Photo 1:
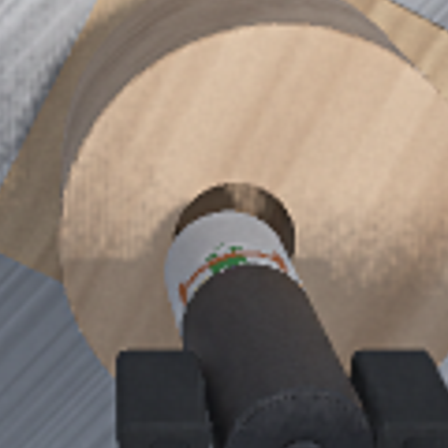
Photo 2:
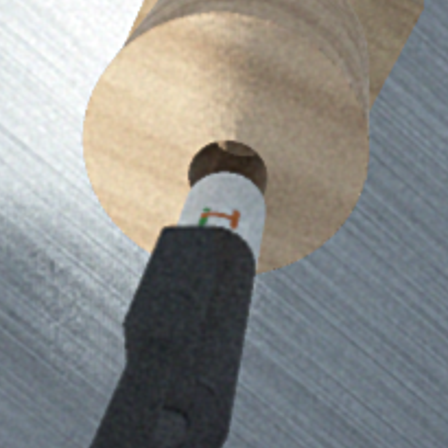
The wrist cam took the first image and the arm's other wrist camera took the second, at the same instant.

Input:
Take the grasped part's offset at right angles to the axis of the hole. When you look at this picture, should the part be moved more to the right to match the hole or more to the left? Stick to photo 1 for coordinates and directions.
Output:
right

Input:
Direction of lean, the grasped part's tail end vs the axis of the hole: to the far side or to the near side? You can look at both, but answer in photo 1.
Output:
Far side

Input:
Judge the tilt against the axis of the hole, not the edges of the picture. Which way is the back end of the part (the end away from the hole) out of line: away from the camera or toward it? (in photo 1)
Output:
Away from the camera

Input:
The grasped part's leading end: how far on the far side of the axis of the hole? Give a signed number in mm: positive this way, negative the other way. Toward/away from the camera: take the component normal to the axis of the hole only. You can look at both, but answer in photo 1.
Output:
0

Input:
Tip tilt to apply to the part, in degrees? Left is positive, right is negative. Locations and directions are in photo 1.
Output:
-2°

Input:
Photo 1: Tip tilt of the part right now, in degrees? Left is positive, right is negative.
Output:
+2°

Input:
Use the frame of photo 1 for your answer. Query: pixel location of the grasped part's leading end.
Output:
[225, 269]

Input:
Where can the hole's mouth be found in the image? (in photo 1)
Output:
[234, 242]

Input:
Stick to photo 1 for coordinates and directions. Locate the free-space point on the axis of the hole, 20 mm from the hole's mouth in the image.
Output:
[250, 296]

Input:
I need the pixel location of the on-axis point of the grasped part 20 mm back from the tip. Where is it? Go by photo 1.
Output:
[250, 334]

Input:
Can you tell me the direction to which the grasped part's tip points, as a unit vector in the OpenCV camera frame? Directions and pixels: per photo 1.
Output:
[-0.05, -0.36, 0.93]

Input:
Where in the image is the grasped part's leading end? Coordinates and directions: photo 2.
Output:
[225, 209]

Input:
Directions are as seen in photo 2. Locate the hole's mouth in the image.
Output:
[227, 176]

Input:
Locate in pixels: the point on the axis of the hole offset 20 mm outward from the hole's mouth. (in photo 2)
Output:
[208, 240]

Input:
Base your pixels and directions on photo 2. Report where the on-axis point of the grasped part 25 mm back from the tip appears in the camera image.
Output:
[202, 294]

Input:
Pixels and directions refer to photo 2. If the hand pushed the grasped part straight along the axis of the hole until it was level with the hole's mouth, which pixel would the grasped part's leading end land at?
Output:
[232, 185]

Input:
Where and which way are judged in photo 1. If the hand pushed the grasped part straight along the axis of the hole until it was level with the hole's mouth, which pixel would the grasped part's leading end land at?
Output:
[220, 248]
